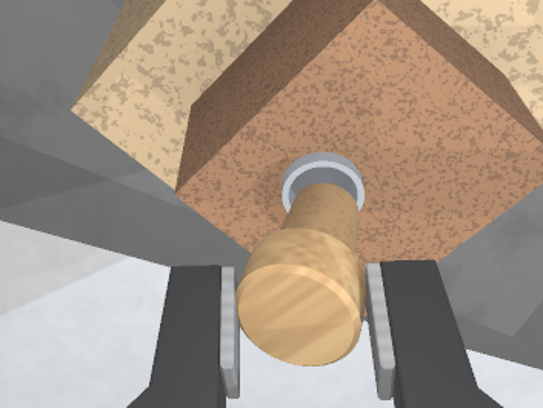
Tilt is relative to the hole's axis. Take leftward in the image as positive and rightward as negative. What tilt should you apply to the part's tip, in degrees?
13°
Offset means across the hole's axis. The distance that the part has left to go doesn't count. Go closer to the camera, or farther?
Farther.
